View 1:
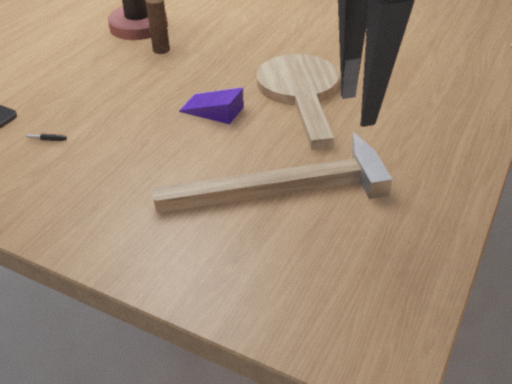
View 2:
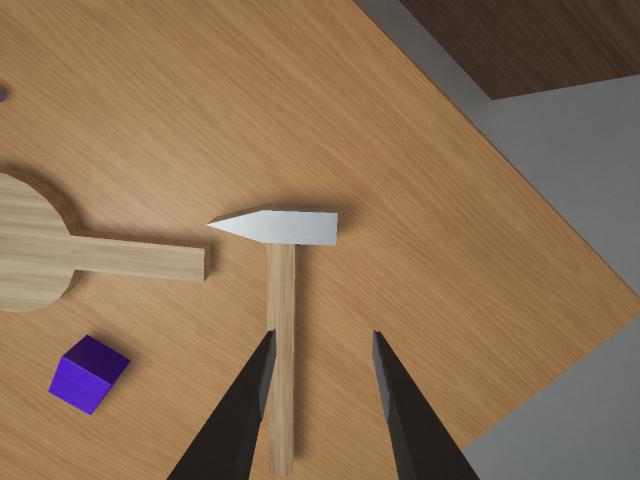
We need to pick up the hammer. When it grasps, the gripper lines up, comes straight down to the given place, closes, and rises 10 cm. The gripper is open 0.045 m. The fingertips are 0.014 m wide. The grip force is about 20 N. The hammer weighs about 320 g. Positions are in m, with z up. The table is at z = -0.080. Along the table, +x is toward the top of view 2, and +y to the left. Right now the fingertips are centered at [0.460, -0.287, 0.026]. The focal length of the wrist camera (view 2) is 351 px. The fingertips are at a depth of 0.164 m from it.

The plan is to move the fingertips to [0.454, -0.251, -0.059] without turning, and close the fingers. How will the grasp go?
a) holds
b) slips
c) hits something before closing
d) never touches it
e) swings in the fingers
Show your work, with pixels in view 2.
Open fingertips: [240, 279] and [304, 279]
Their height above the table: 0.021 m
Way in: clear.
Between the pads: nothing. They close 0.004 m short of it.
Answer: d
